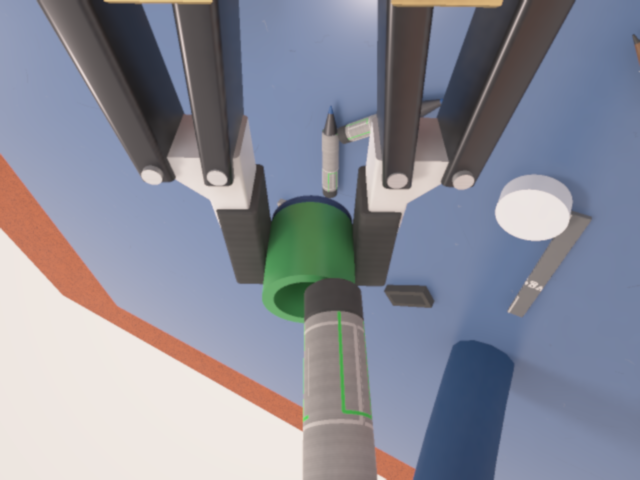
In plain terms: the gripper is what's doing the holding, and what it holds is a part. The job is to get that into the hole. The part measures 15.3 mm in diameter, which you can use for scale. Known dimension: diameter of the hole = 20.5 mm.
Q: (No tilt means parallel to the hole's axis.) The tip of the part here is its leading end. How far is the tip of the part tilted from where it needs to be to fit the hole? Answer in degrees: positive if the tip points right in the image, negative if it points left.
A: -1.9°

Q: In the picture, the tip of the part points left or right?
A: left

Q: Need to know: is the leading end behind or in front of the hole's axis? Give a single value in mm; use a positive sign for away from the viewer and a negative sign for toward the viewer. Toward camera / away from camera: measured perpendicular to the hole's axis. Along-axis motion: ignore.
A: -8.6

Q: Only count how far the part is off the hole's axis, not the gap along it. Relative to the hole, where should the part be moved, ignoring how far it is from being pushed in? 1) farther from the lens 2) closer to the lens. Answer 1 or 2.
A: 1

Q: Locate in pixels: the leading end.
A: (332, 291)

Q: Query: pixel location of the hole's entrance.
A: (308, 301)

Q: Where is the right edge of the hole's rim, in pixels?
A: (344, 302)

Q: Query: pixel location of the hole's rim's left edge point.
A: (273, 300)

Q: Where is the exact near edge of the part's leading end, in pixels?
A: (333, 277)

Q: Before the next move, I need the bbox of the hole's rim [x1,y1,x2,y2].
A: [273, 281, 343, 318]

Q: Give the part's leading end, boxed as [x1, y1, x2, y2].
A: [308, 277, 357, 303]

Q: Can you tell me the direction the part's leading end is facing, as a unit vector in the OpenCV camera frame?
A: [-0.01, -0.79, 0.61]

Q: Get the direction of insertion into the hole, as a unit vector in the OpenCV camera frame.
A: [0.02, -0.77, 0.63]

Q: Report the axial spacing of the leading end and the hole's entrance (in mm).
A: 1.7

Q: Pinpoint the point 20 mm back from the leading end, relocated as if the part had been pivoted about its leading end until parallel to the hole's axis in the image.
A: (332, 362)

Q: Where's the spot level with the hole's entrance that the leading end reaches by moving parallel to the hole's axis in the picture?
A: (332, 285)
